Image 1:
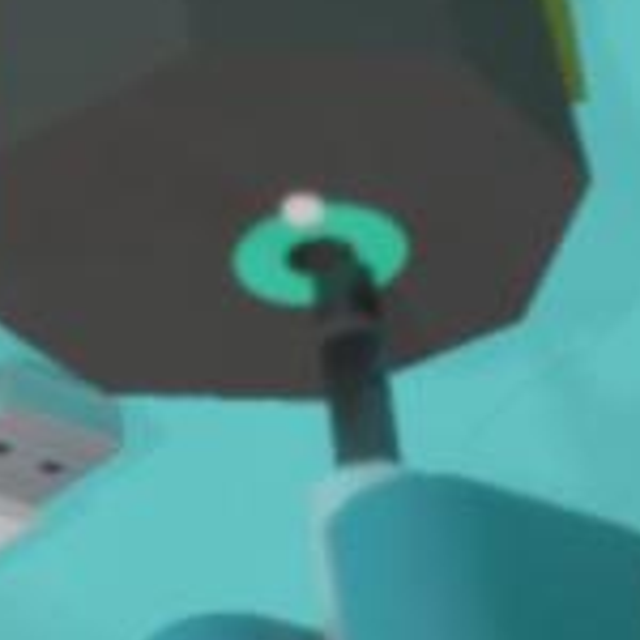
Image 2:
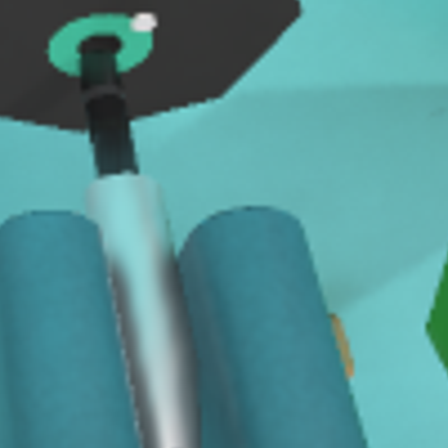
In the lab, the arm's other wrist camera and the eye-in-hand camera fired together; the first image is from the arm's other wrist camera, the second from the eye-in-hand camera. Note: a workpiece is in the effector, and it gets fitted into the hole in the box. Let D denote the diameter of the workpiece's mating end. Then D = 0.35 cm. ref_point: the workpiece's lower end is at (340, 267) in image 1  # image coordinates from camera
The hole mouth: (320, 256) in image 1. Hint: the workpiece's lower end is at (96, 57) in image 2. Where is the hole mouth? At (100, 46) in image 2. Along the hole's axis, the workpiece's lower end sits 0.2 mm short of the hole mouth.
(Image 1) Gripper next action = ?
Shift the workpiece 1 mm to the left and 1 mm toward the viewer. Then push it straight in.
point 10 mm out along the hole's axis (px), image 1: (347, 415)
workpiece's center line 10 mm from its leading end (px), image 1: (363, 427)
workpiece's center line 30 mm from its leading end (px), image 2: (157, 385)
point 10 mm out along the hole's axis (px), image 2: (119, 143)
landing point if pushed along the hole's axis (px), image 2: (96, 56)
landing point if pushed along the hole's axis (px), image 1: (340, 264)
